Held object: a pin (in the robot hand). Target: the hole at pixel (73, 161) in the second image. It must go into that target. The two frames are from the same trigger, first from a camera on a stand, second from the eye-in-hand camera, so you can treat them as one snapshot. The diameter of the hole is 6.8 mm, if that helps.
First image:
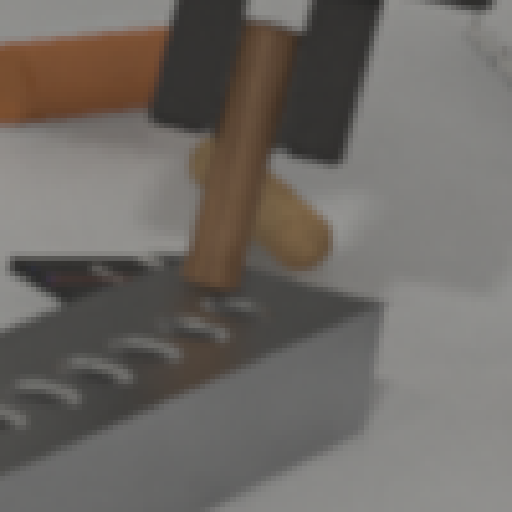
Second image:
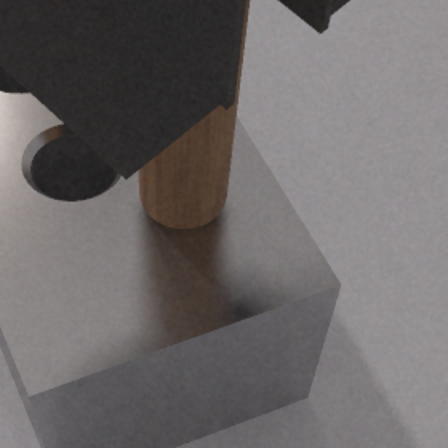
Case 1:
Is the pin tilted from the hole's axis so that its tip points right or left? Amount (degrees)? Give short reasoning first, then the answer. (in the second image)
Tip at x=183, y=190
10 mm back along its center line: x=187, y=84
If it were straight, that would be at x=185, y=69
The difference has a component of 0.5 px right
At about 16.16 px/mm, that's 0.5 / 16.16 = 0.0 mm
Its tail end leans asin(0.0 / 10) = 0° that way
=> 0°
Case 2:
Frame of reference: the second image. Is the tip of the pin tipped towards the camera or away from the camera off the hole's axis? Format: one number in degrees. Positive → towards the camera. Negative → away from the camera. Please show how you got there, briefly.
Tip at x=183, y=190
10 mm back along its center line: x=187, y=84
If it were straight, that would be at x=185, y=69
The difference has a component of 14.2 px towards the camera
At about 11.61 px/mm, that's 14.2 / 11.61 = 1.2 mm
Its tail end leans asin(1.2 / 10) = 7° that way, so its tip points away from the camera
=> -7
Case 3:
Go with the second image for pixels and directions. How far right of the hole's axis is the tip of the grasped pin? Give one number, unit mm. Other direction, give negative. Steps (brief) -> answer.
Tip at x=183, y=190, hole at x=73, y=161
Gap along the axis ≈ 0.5 mm
Pushed straight in, it lands at x=183, y=196
Its miss has a component of 107.0 px right
Scale that way ≈ 13.34 px/mm
Offset = 107.0 / 13.34 = 8.0 mm
=> 8.0
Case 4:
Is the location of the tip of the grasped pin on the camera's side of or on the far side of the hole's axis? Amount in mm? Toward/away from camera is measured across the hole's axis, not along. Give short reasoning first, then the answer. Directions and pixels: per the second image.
The second image: tip at x=183, y=190, hole at x=73, y=161
The first image: tip at x=210, y=281, hole at x=237, y=310
Let g be the gap along the axis, d the offset away from the second image's camera, and s the offset to the right in the second image
s ≈ 8.0 mm
In the second image it looks -2.9 mm out along the axis: 0.73 g + 0.68 d - 0.06 s = -2.9
In the first image it looks 2.7 mm out along the axis: 0.97 g - 0.2 d + 0.17 s = 2.7
Solving: g = 0.5 mm, d = -4.1 mm
=> Camera's side, 4.1 mm
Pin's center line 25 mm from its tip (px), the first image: x=263, y=63
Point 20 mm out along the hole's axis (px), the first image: x=266, y=133
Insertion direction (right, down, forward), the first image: [-0.11, 0.96, 0.26]
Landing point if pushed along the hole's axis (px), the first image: x=209, y=285
